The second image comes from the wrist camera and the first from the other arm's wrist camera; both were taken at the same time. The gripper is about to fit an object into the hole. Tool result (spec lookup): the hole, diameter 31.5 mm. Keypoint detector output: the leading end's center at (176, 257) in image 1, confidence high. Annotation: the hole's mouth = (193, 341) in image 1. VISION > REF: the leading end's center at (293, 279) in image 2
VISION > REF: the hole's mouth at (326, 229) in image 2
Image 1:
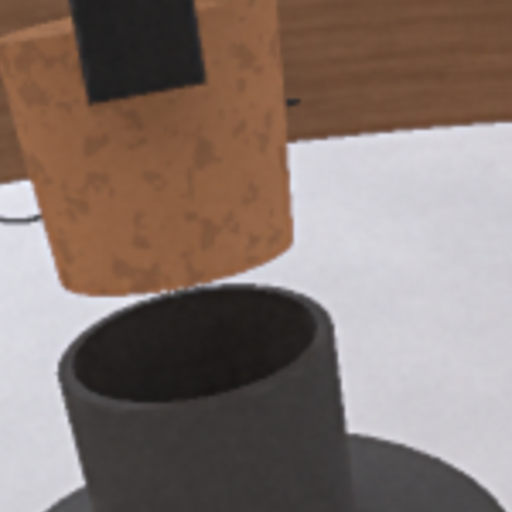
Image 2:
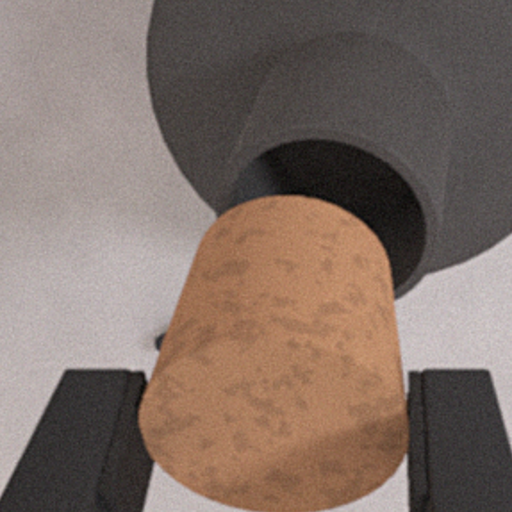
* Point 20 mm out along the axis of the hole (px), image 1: (166, 194)
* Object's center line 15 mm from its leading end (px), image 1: (154, 136)
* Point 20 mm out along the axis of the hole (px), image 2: (303, 313)
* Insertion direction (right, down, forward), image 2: [0.12, -0.72, 0.69]
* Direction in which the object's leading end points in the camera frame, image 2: [0.00, -0.72, 0.69]
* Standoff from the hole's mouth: 13 mm
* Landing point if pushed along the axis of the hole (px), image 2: (308, 227)
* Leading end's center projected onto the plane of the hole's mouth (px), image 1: (193, 350)
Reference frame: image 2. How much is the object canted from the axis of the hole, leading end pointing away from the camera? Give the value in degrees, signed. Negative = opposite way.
+2
